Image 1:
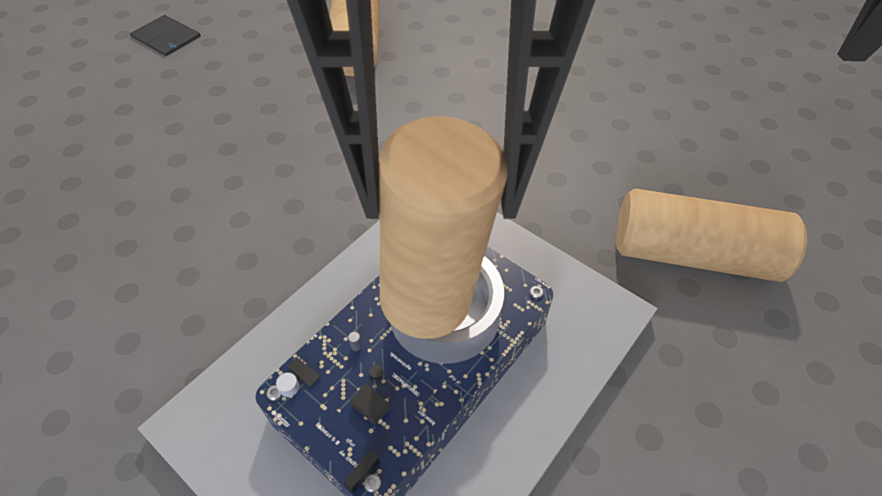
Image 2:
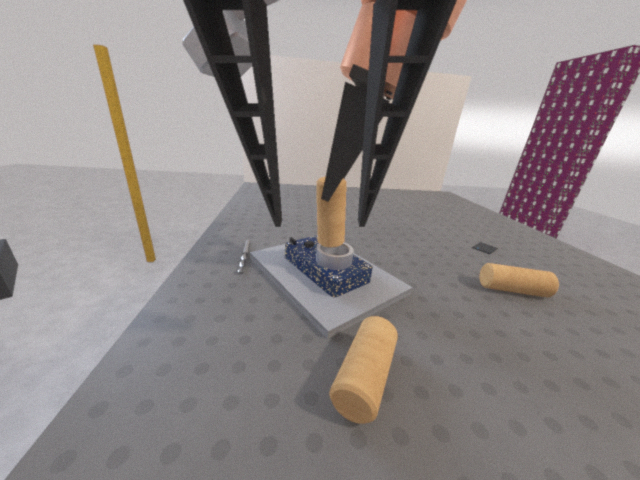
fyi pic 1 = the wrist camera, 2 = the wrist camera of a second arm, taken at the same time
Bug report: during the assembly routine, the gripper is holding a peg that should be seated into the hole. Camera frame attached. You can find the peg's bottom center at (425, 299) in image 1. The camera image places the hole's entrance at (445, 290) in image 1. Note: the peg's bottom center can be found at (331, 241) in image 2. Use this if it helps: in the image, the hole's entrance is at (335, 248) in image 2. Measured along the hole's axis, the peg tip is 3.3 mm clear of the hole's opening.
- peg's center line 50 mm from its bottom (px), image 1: (439, 194)
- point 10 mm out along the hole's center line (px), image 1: (445, 271)
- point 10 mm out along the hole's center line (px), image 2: (336, 238)
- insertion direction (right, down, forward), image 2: [-0.07, 0.91, 0.42]
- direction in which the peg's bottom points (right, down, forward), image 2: [0.02, 0.88, 0.48]
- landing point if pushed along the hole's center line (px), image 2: (330, 244)
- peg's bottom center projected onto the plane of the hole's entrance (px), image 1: (425, 305)
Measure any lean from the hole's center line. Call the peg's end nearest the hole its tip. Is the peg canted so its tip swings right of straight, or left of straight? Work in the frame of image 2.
Right
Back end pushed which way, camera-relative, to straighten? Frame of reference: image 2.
Away from the camera.
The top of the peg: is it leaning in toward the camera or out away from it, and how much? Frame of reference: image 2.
In toward the camera, 4 degrees
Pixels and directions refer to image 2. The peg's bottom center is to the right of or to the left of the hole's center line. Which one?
left
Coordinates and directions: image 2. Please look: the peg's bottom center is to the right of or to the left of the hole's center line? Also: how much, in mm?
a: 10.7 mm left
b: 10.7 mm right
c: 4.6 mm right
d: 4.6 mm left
d
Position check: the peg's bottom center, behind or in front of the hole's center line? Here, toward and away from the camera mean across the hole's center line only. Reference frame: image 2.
behind
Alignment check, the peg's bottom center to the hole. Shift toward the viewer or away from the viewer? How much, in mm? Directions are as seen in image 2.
toward, 6.7 mm
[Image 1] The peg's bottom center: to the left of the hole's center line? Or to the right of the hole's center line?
left
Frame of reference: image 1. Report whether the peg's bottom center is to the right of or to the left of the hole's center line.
left
